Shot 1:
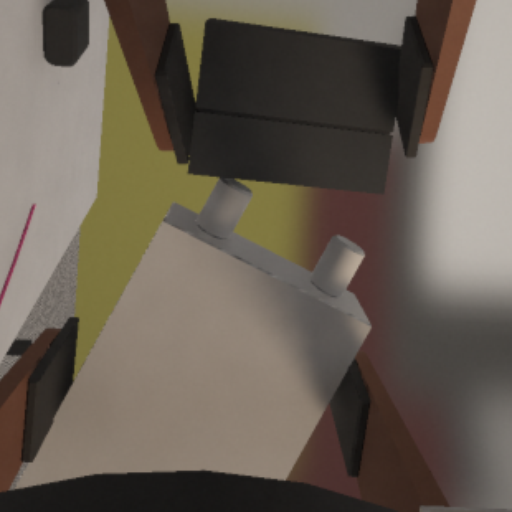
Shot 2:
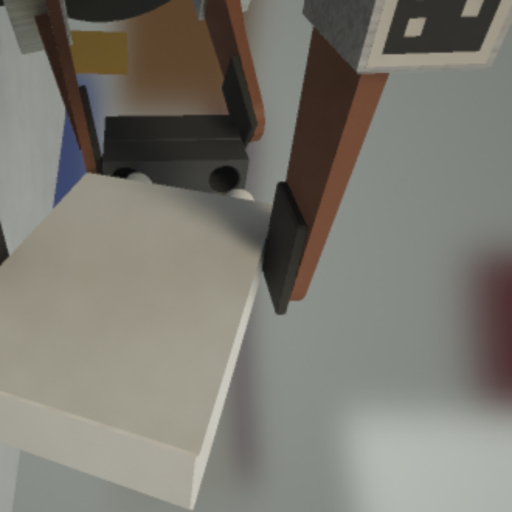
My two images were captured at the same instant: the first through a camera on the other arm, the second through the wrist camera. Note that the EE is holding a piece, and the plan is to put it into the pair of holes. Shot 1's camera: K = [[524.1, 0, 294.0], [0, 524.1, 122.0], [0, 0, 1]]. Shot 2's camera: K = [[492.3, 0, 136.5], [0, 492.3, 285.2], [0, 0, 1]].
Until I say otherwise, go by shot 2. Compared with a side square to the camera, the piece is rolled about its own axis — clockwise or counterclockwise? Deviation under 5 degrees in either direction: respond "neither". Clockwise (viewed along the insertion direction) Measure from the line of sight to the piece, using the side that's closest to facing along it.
counterclockwise

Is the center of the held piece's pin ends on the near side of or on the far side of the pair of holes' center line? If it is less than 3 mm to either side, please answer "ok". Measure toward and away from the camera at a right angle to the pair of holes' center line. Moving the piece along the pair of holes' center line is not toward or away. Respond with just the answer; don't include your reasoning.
ok

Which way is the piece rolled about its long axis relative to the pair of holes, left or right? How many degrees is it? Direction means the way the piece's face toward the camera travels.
left, 1.3 degrees

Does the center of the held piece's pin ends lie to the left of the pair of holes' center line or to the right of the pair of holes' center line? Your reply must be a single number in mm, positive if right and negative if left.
3.0

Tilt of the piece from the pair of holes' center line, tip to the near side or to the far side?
far side

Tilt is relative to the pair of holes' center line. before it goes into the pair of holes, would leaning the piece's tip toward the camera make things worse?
no

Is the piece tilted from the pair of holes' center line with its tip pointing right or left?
right
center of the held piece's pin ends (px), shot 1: [294, 214]
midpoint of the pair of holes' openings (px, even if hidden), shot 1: [285, 178]
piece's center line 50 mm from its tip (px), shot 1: [180, 419]
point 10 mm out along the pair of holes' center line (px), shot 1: [278, 224]
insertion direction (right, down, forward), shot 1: [0.13, -0.99, -0.09]
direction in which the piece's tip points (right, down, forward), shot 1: [0.49, -0.87, -0.02]
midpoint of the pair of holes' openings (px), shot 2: [174, 181]
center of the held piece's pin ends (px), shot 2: [188, 192]
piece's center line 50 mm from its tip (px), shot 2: [116, 318]
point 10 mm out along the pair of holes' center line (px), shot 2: [177, 200]
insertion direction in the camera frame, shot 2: [-0.02, -0.67, 0.74]
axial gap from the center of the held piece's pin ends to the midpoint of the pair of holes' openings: 7.3 mm
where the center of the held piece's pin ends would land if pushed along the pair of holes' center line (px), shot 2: [185, 178]
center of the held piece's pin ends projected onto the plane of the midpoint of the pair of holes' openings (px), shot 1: [299, 180]
